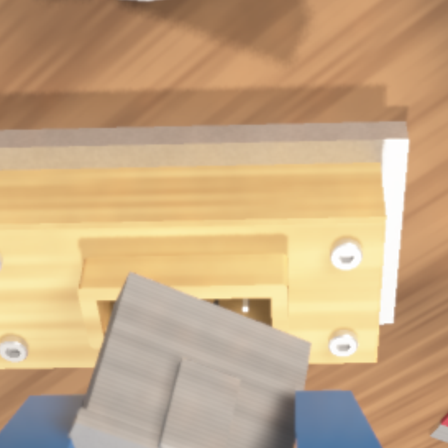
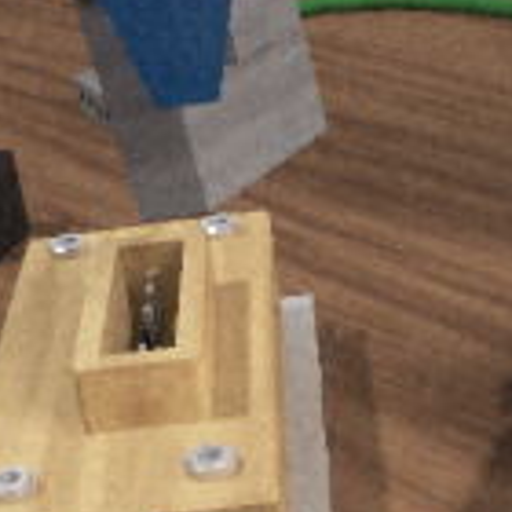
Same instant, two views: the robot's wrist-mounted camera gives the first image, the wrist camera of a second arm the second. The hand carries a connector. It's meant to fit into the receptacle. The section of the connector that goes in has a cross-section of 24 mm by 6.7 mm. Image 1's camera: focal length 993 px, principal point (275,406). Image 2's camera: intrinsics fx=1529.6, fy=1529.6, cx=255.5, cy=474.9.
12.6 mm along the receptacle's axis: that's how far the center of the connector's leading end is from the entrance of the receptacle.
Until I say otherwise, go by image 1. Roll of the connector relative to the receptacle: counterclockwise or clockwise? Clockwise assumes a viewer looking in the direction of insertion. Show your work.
Across its leading end, its midline runs from (122,285) to (301,354)
Matched to the receptacle, that would run from (120,311) to (309,330)
So it's rolled about 25° clockwise
=> clockwise
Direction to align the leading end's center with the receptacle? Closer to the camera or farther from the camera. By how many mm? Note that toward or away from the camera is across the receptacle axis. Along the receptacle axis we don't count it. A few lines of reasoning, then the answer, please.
Image 1: leading end at (214,320), receptacle at (185,317)
Image 2: leading end at (240,175), receptacle at (144,293)
Let g be the gap along the axis, d the offset away from image 1's camera, and s the offset to the right in image 1
s ≈ 3.7 mm
In image 1 it looks 0.0 mm out along the axis: 0.69 g + 0.73 d - 0.01 s = 0.0
In image 2 it looks 10.3 mm across the axis (right is positive): -0.96 d - 0.27 s = 10.3
Solving: g = 12.5 mm, d = -11.8 mm
=> farther, 11.8 mm
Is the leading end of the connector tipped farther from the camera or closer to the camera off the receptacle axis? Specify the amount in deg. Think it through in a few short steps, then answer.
Leading end at (214,320)
10 mm back along its center line: (198,386)
If it were straight, that would be at (210,379)
The difference has a component of 8.9 px farther from the camera
At about 5.78 px/mm, that's 8.9 / 5.78 = 1.5 mm
Its rear end leans asin(1.5 / 10) = 9° that way, so its leading end points closer to the camera
=> closer, 9°
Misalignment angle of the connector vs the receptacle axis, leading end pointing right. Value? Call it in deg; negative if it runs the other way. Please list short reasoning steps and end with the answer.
Leading end at (214,320)
10 mm back along its center line: (198,386)
If it were straight, that would be at (210,379)
The difference has a component of 11.3 px left
At about 8.48 px/mm, that's 11.3 / 8.48 = 1.3 mm
Its rear end leans asin(1.3 / 10) = 7° that way, so its leading end points right
=> 7
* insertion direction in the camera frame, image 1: [0.00, -0.75, 0.67]
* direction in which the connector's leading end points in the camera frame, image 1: [0.15, -0.82, 0.55]
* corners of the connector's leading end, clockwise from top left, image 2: (142,225), (266,142), (328,131), (210,215)
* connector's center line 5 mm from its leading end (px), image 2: (225,120)
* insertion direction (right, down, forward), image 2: [0.13, 0.84, 0.53]
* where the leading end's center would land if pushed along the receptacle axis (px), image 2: (259,303)
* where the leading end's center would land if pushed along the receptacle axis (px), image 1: (218,255)
